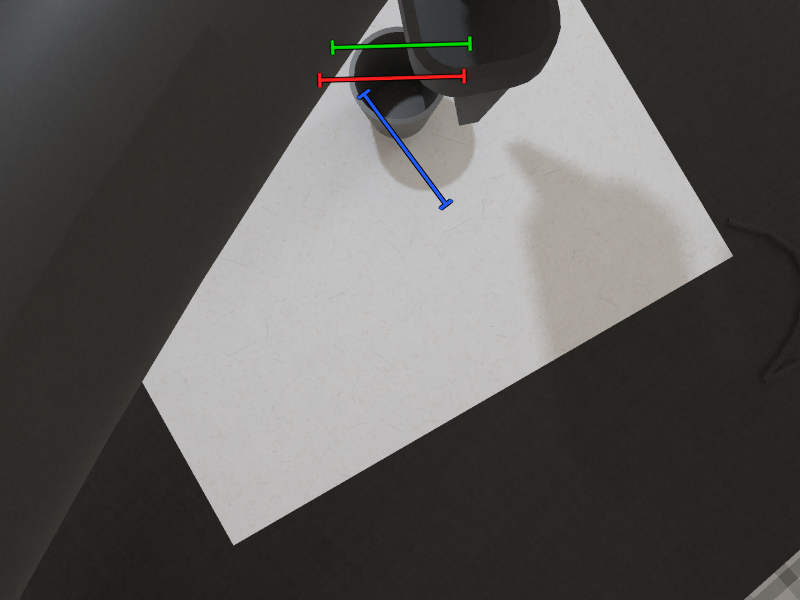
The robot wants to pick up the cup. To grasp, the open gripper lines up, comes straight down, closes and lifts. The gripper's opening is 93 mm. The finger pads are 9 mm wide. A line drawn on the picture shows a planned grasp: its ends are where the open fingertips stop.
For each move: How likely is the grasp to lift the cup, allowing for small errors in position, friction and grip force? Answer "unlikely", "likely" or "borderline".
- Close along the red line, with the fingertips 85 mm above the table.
likely
